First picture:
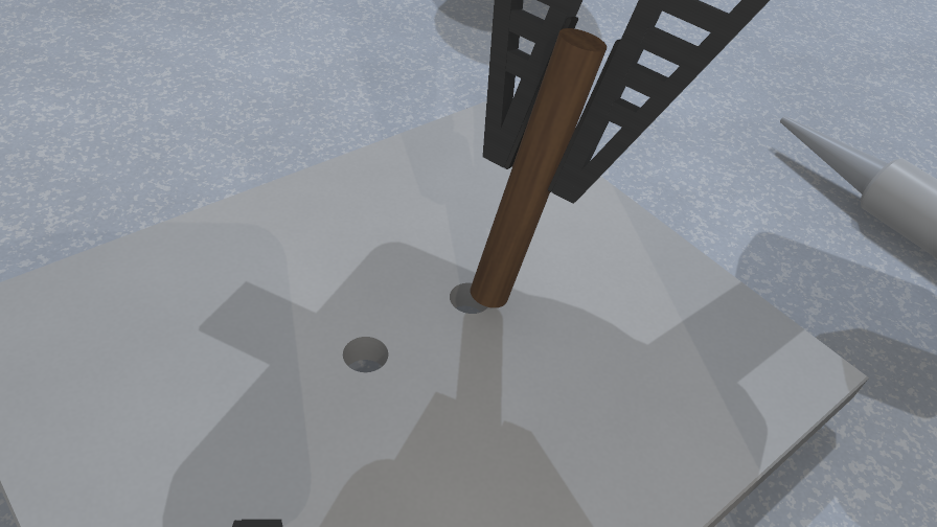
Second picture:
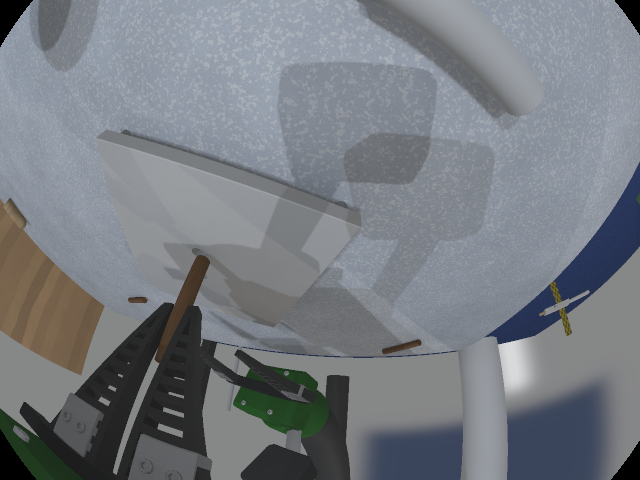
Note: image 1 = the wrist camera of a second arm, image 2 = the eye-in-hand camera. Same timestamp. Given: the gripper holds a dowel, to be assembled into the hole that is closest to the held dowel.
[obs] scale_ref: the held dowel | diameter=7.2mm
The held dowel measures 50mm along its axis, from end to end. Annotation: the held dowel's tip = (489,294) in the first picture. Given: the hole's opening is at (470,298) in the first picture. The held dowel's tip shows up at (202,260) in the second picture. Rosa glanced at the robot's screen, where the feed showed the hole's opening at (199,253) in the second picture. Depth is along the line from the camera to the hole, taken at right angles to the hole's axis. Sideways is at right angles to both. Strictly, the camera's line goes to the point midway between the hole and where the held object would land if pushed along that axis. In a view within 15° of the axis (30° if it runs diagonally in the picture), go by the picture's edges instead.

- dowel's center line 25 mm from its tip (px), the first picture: (529,183)
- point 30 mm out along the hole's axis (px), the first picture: (490,173)
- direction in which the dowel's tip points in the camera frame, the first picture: [-0.25, 0.75, 0.61]
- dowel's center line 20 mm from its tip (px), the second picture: (187,295)
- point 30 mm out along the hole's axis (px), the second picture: (175,310)
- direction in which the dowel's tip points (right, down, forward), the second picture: [-0.01, -0.65, 0.76]
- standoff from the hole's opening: 0.4 cm
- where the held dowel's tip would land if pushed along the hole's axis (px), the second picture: (205,254)
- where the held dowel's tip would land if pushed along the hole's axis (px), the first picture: (486,307)
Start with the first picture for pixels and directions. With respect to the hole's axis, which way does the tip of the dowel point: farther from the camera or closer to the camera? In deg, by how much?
7° closer
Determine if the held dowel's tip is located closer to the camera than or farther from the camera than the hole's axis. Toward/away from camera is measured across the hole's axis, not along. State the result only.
closer
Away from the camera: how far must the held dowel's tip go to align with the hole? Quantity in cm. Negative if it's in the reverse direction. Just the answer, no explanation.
0.2
